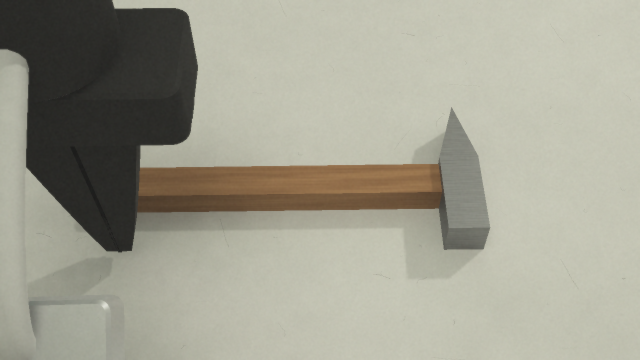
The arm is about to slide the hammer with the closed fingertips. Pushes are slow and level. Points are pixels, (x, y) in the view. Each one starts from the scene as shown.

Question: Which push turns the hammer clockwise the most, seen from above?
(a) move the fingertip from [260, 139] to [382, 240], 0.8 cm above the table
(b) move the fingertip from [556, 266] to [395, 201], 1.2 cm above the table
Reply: (b)
